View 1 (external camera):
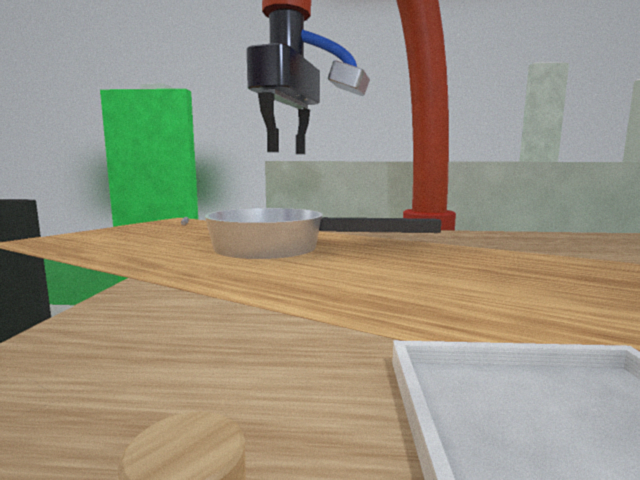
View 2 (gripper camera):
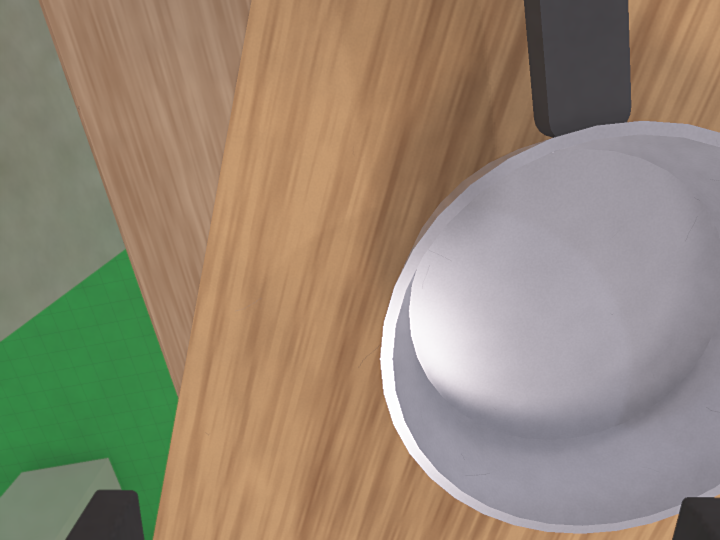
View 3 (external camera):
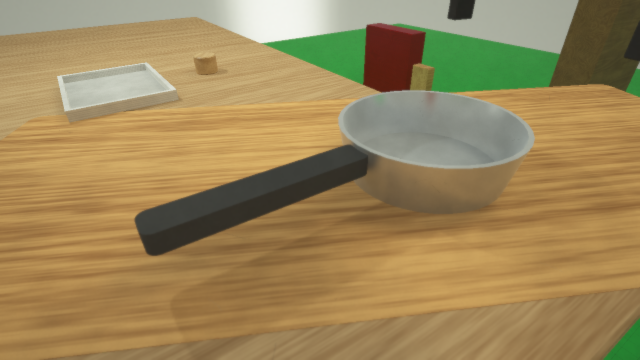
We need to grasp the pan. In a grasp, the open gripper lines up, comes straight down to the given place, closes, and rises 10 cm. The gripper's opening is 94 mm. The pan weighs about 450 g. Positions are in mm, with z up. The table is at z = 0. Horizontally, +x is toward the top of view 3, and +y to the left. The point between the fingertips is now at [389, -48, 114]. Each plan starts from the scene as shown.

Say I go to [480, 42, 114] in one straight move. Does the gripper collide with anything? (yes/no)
no

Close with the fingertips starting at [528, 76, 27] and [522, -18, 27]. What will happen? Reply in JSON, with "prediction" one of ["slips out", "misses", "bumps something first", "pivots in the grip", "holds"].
{"prediction": "bumps something first"}

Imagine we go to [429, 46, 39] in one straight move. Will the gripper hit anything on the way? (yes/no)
no
